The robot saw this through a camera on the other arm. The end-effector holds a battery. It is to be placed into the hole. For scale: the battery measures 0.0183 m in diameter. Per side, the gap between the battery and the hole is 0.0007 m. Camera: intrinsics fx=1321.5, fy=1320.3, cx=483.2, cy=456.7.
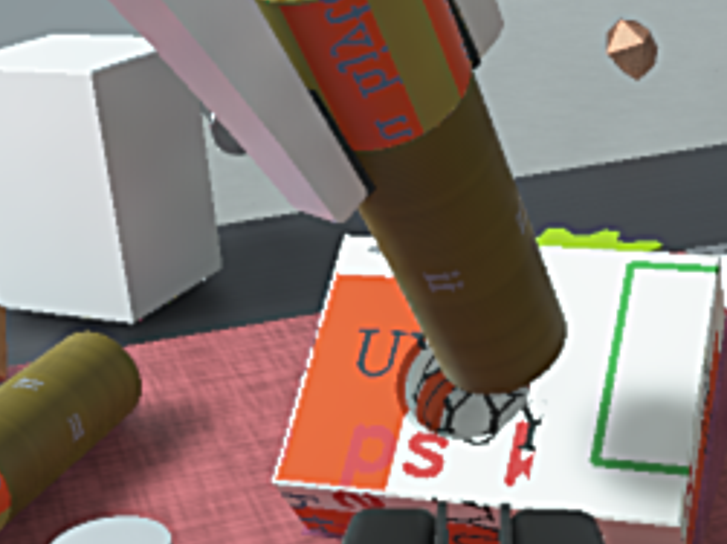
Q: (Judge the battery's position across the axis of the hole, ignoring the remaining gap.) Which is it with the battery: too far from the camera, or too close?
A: Too close to the camera, 8.0 mm.
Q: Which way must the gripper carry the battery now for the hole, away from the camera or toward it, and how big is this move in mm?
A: Away from the camera, 8.0 mm.
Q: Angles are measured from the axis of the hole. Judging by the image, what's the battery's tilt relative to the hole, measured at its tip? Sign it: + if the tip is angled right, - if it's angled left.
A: 3°
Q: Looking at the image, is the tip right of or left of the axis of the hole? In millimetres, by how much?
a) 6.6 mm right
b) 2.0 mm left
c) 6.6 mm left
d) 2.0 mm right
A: a
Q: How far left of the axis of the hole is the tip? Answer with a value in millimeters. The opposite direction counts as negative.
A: -6.6
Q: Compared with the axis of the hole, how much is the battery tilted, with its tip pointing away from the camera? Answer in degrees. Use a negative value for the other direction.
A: -8
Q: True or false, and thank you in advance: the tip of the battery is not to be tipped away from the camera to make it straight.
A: False
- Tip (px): (502, 342)
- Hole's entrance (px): (466, 378)
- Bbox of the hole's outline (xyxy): [403, 323, 531, 436]
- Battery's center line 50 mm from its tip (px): (375, 55)
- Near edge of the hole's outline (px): (486, 431)
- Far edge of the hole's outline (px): (448, 327)
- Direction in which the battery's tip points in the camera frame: [0.28, 0.54, 0.79]
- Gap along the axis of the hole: 17.8 mm
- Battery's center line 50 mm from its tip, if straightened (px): (416, 87)
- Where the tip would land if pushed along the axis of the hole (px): (524, 405)
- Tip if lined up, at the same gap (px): (441, 314)
